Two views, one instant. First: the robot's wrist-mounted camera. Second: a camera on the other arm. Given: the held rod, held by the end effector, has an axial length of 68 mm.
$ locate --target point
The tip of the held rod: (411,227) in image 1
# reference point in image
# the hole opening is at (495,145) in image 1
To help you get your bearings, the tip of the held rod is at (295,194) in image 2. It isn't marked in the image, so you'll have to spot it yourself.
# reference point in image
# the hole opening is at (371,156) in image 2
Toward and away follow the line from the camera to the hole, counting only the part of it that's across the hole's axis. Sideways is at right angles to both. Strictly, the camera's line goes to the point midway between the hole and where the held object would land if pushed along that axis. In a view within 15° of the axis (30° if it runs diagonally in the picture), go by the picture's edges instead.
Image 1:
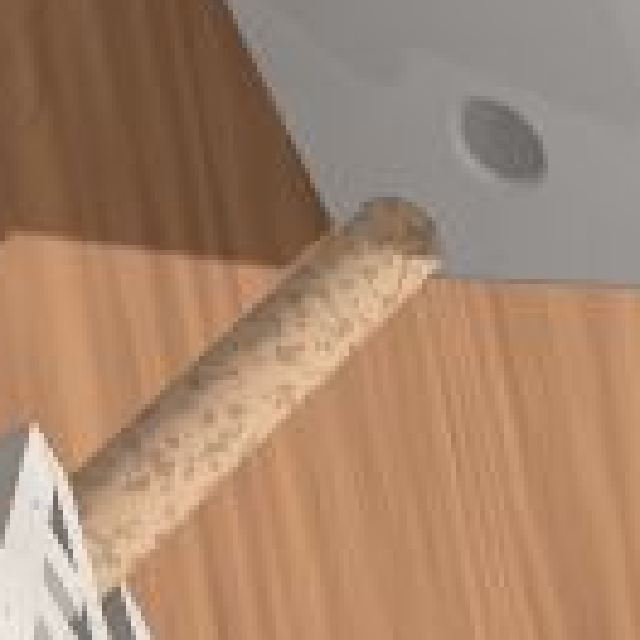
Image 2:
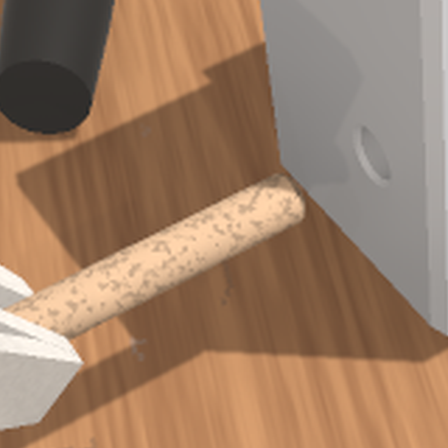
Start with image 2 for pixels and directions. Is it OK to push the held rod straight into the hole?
Yes. It's lined up and straight, so slide it straight in.
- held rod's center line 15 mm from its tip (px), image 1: (264,366)
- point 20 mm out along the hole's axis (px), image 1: (313,317)
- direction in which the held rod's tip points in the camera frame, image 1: [0.69, -0.49, 0.53]
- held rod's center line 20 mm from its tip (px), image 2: (134,275)
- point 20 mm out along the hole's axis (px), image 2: (215,234)
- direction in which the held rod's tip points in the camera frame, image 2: [0.84, -0.46, 0.30]
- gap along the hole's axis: 10 mm
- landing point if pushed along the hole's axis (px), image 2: (371,156)
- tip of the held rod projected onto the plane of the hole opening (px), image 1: (496,146)
